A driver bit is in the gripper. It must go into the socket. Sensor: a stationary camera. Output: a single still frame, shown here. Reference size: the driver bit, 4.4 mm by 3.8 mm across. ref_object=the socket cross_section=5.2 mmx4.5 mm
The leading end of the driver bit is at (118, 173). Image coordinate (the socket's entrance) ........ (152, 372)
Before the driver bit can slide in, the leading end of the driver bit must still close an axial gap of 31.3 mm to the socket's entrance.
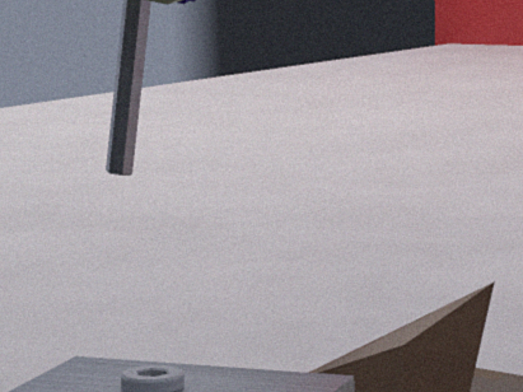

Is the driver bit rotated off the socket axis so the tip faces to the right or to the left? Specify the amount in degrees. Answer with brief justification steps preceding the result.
Tip at (118, 173)
20 mm back along its center line: (132, 44)
If it were straight, that would be at (113, 44)
The difference has a component of 18.7 px to the right
At about 6.55 px/mm, that's 18.7 / 6.55 = 2.9 mm
Its tail end leans asin(2.9 / 20) = 8° that way, so its tip points to the left
=> 8° left

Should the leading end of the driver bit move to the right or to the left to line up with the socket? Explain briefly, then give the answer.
Tip at (118, 173), socket at (152, 372)
Gap along the axis ≈ 31.3 mm
Pushed straight in, it lands at (126, 371)
Its miss has a component of 25.9 px to the left
Scale that way ≈ 6.38 px/mm
Offset = 25.9 / 6.38 = 4.1 mm
=> Right
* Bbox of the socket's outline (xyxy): [137, 368, 167, 376]
